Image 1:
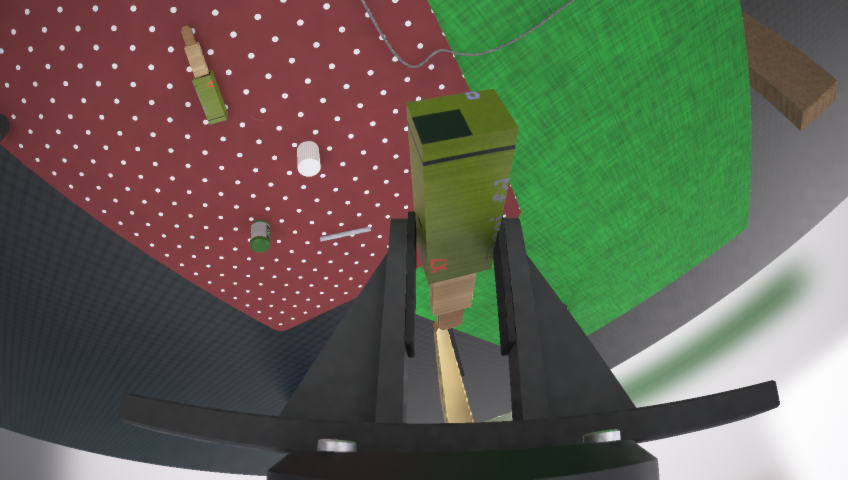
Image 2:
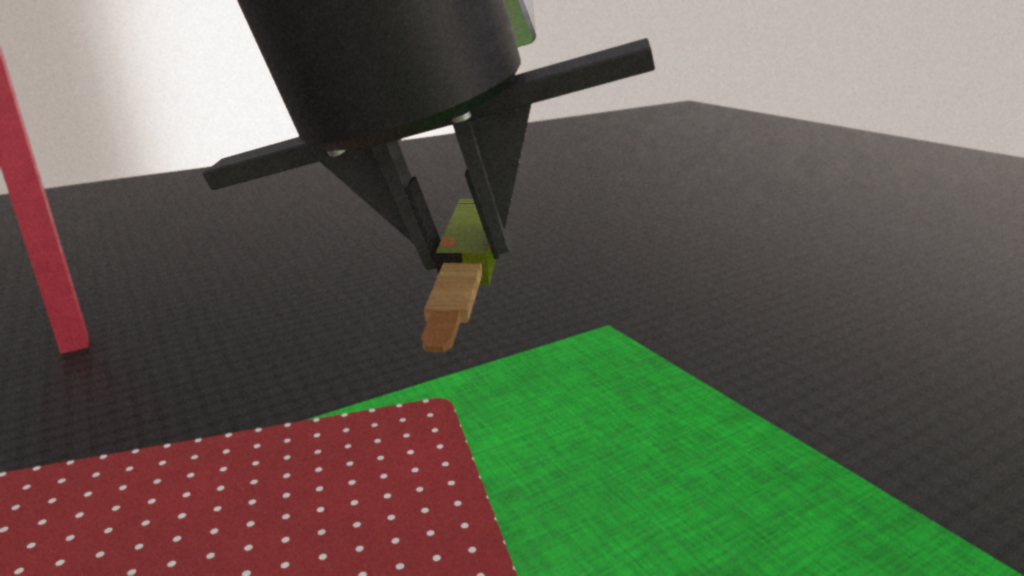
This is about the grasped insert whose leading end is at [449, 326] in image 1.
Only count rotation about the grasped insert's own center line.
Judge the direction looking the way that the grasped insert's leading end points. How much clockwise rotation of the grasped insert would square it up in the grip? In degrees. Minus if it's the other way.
+15
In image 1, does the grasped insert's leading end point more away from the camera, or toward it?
away
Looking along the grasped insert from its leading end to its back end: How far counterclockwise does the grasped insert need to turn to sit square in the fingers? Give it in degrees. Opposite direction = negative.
+15
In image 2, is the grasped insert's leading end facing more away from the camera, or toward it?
toward
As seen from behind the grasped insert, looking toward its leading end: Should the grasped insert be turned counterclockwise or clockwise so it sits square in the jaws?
clockwise
